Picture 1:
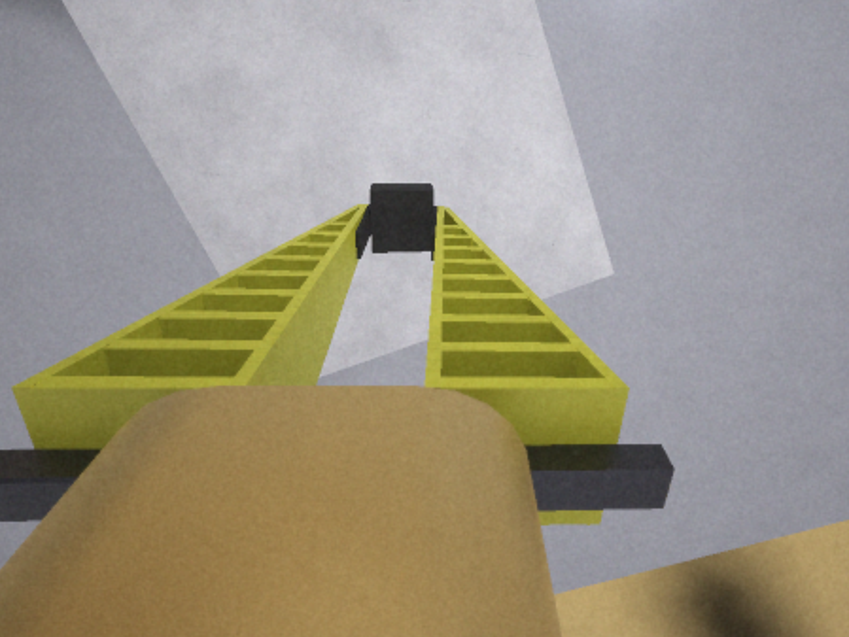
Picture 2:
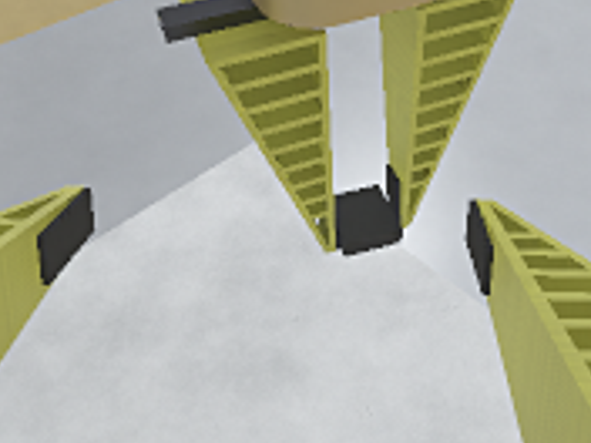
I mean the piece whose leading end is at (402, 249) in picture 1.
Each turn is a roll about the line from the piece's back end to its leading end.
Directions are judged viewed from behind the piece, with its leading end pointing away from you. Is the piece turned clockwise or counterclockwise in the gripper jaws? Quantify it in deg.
6° counterclockwise
